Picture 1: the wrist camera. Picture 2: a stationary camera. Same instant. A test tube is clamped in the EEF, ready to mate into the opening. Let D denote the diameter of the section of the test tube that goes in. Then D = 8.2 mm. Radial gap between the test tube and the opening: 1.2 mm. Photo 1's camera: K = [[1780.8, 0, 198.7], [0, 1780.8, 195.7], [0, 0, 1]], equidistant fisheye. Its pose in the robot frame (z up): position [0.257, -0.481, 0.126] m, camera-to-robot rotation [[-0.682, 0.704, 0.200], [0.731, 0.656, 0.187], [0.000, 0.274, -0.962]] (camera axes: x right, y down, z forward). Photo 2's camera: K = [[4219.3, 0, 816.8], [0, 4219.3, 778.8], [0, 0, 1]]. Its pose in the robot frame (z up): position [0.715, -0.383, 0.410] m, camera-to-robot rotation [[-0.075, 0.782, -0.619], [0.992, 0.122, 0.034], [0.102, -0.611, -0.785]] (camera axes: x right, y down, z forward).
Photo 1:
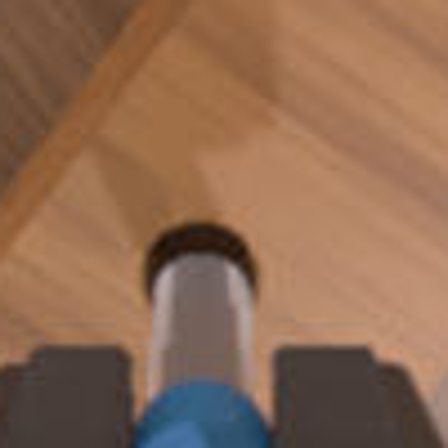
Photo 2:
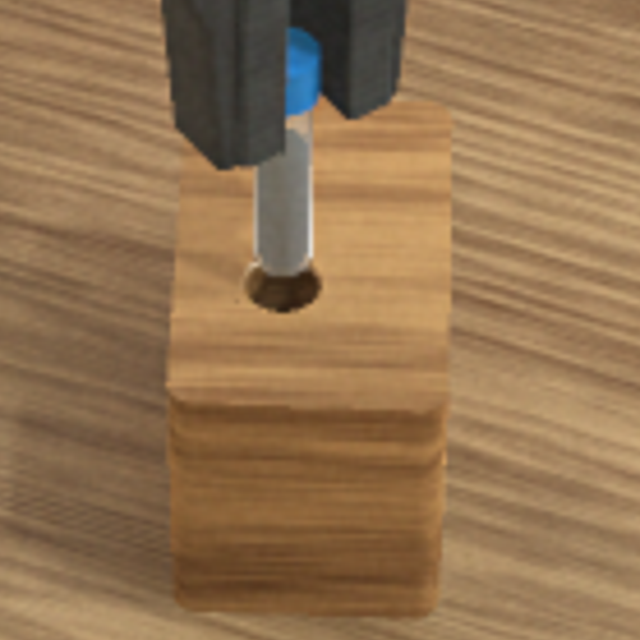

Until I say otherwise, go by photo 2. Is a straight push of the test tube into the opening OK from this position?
Yes. It's lined up and straight, so push it straight in.
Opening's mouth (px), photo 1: [198, 278]
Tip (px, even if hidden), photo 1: [201, 295]
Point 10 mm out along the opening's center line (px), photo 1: [198, 316]
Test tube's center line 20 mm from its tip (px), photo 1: [201, 381]
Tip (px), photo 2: [283, 258]
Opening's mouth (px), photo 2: [282, 283]
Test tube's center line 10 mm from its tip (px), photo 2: [283, 207]
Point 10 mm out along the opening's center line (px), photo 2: [282, 233]
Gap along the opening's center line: 5 mm
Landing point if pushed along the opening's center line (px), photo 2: [283, 282]
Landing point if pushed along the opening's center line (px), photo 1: [201, 277]
